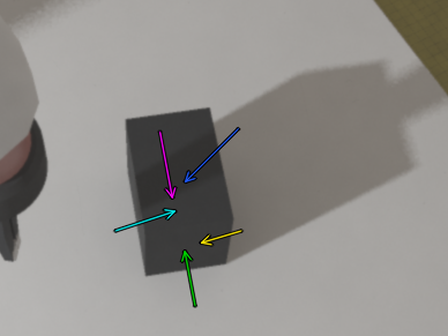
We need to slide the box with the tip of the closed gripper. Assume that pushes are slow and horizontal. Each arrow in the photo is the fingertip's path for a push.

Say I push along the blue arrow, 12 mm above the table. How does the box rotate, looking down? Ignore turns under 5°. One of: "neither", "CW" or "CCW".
CCW
